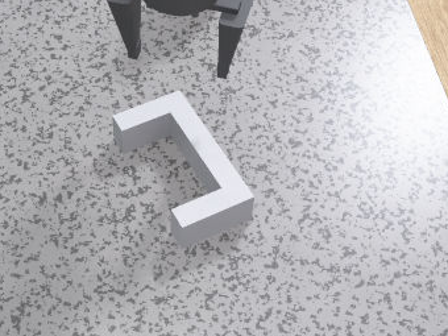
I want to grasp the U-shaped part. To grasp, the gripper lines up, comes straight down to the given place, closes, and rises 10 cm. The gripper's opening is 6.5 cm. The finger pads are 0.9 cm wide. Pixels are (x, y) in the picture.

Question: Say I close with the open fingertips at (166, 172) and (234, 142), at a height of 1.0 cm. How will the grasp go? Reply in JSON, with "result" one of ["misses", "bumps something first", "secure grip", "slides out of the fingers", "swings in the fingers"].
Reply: {"result": "secure grip"}
